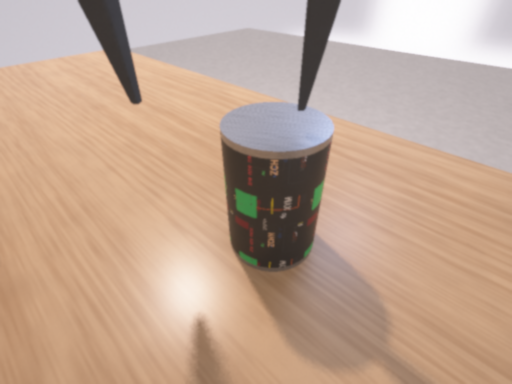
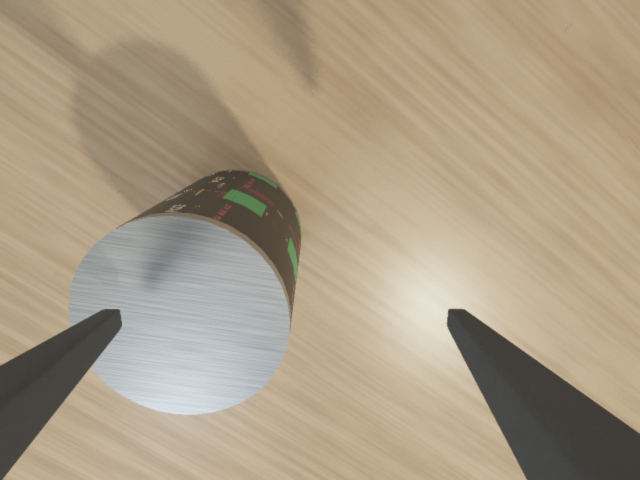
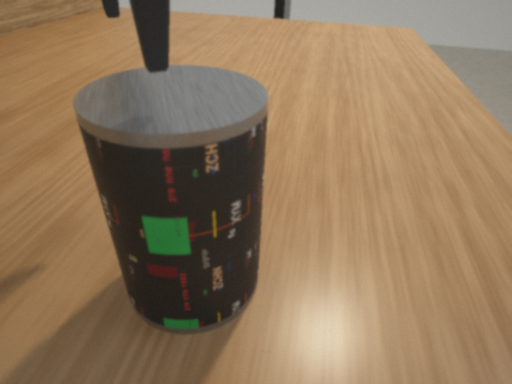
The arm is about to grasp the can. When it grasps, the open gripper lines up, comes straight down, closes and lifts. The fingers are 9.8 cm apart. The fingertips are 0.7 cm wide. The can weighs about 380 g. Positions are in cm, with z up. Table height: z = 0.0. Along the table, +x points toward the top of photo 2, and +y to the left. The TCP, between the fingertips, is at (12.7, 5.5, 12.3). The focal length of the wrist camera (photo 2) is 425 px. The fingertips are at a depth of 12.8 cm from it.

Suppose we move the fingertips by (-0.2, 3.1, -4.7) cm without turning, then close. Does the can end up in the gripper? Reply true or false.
true

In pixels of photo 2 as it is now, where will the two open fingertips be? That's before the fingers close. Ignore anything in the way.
(97, 267) and (337, 267)

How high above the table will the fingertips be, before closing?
7.6 cm

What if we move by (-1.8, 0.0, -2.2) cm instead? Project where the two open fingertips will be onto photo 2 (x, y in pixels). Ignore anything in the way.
(155, 334) and (425, 333)

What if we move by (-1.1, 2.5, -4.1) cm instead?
(109, 293) and (353, 293)
